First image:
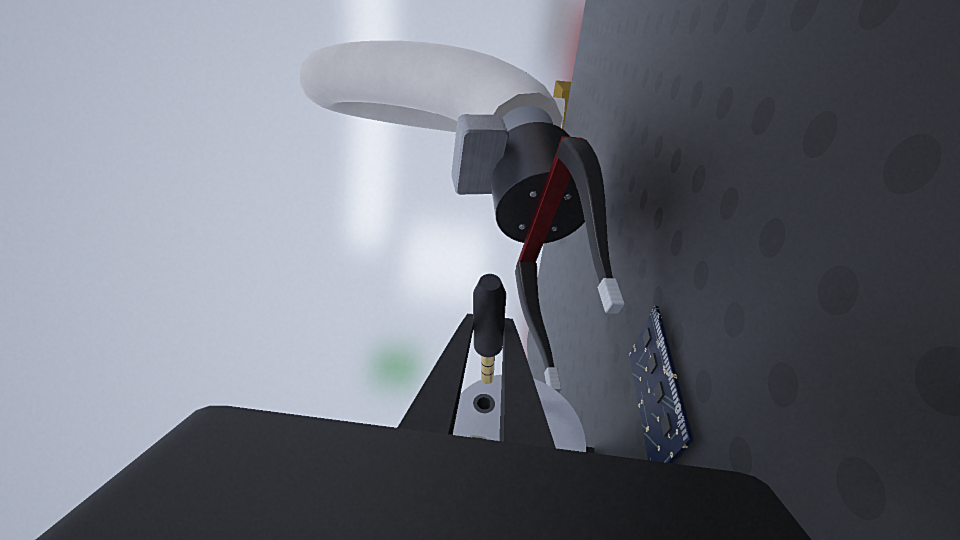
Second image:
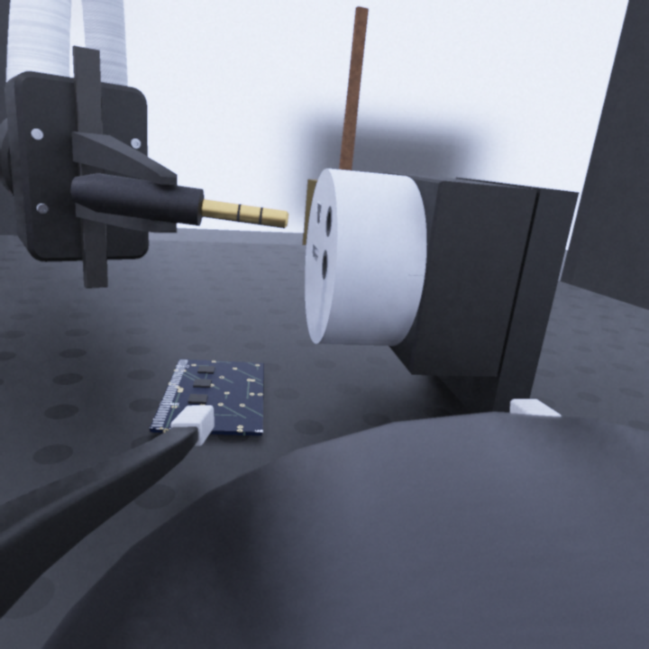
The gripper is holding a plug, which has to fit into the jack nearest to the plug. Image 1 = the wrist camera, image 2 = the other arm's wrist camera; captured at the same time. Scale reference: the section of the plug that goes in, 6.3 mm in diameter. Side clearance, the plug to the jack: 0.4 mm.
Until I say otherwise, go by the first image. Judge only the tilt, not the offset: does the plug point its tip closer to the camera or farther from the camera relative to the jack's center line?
Farther
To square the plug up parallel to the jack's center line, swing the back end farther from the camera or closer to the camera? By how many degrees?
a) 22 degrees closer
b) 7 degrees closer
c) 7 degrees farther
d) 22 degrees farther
c
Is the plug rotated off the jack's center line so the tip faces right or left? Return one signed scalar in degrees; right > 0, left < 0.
3
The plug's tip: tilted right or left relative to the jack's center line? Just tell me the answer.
Right
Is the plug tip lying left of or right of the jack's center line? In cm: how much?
Right, 0.01 cm
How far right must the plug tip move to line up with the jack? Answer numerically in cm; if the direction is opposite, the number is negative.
-0.01
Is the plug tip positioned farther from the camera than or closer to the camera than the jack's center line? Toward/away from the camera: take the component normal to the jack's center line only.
Farther
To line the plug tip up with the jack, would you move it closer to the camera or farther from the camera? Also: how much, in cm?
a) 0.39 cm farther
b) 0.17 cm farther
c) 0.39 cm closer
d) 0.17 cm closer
c
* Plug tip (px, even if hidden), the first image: [487, 379]
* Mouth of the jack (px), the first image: [484, 403]
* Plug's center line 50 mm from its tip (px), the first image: [489, 317]
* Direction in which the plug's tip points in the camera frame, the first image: [0.00, 0.69, 0.73]
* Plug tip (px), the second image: [288, 220]
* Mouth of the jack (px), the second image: [328, 221]
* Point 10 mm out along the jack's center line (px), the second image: [301, 219]
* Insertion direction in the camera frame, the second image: [0.98, 0.04, 0.19]
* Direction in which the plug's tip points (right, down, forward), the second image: [0.99, 0.12, 0.10]
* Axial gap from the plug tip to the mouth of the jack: 1.51 cm
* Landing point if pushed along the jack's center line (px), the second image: [330, 223]
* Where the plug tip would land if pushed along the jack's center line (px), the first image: [485, 396]
